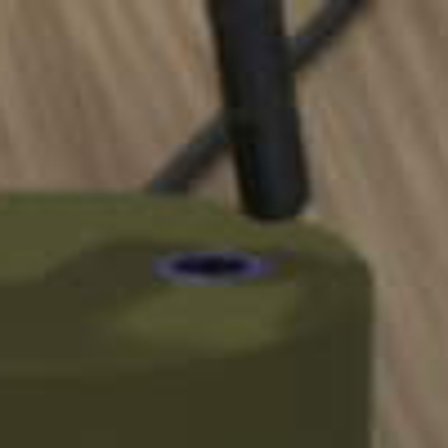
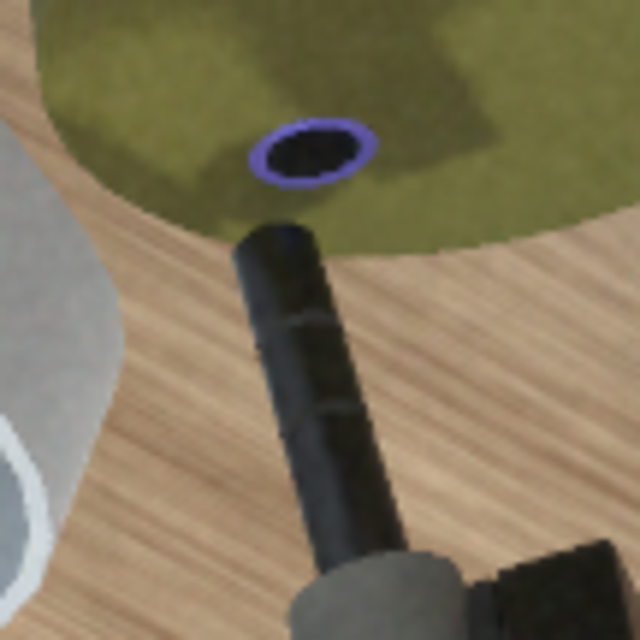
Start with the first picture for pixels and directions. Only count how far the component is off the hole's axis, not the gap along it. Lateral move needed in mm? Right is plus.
-6 mm
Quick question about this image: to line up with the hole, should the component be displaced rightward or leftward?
It should be displaced leftward.
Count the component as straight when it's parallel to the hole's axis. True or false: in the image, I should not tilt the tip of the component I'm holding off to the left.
False
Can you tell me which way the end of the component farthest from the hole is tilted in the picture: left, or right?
Left
